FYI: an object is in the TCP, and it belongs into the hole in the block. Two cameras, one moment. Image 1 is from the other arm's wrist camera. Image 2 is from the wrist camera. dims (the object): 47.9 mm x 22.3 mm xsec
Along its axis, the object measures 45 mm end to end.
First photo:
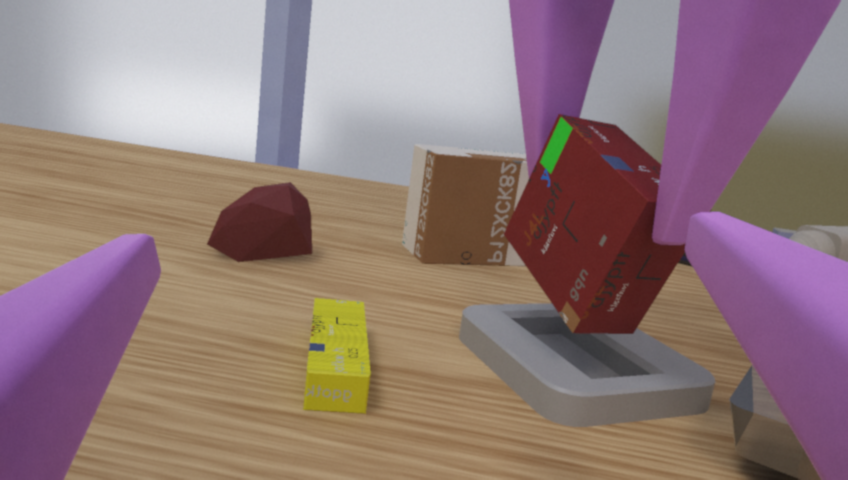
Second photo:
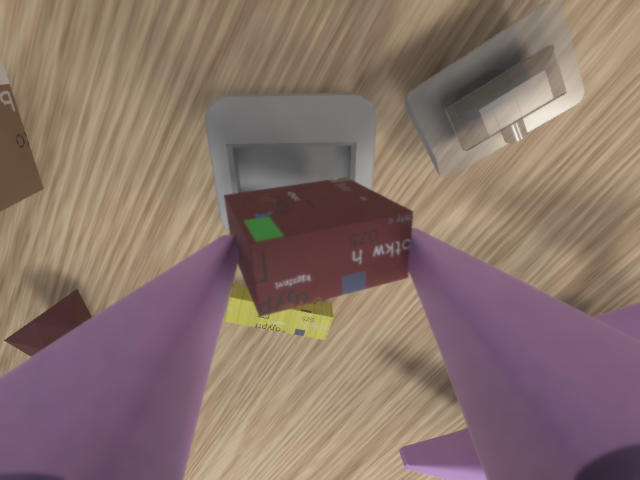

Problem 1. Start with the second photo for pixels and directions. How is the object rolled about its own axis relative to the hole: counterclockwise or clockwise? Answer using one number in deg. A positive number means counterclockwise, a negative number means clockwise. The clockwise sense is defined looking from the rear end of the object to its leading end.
1
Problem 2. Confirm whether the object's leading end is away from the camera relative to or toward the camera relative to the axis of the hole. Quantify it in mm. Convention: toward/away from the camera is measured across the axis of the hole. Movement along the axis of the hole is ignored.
away, 9 mm
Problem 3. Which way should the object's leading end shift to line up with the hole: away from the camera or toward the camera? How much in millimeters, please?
toward, 9 mm
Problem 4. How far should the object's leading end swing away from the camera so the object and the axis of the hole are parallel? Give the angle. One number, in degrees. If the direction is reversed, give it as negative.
-7
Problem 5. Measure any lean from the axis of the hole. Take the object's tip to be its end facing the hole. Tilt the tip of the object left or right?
Right
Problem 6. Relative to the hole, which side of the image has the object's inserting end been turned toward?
Left
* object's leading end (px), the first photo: (564, 281)
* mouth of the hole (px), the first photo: (577, 339)
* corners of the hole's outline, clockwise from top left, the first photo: (508, 312), (564, 311), (656, 370), (592, 375)
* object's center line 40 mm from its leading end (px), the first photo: (622, 172)
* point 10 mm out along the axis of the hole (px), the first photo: (582, 310)
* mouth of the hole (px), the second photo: (293, 175)
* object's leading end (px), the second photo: (290, 213)
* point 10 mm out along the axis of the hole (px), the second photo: (292, 183)
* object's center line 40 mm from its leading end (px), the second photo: (332, 255)
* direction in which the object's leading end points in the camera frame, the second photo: [-0.37, -0.37, 0.85]
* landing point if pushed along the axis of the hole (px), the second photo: (292, 195)
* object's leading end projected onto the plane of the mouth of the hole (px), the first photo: (553, 340)
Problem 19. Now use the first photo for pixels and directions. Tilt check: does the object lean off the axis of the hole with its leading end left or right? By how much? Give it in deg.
left, 15 degrees
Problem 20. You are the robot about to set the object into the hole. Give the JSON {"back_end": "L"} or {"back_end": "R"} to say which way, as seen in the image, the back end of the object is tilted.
{"back_end": "R"}
